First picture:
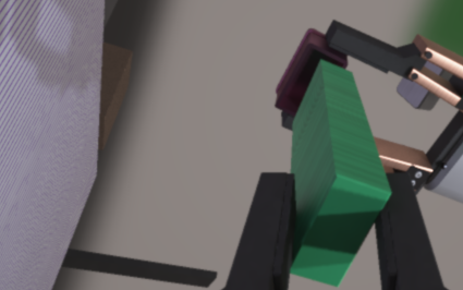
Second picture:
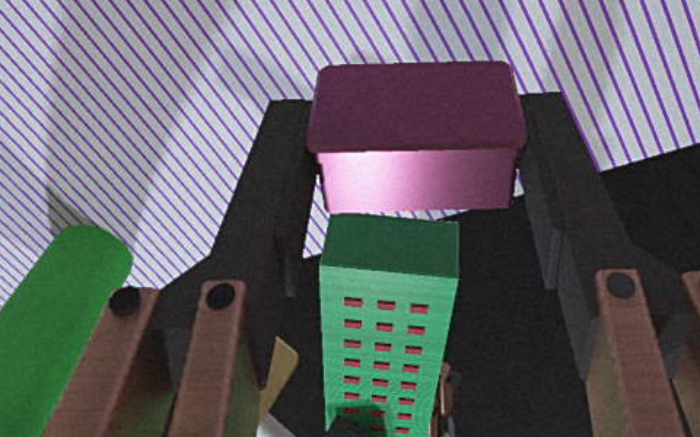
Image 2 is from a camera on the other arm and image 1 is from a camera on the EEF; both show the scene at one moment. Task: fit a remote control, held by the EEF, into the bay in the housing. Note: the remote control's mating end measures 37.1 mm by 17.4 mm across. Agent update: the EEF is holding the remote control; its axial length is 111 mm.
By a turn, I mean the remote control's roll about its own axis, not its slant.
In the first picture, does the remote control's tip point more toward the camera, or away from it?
Away
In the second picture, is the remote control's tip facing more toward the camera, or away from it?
Toward
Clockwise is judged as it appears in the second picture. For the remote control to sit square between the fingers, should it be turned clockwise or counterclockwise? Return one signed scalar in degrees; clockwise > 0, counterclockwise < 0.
23.8
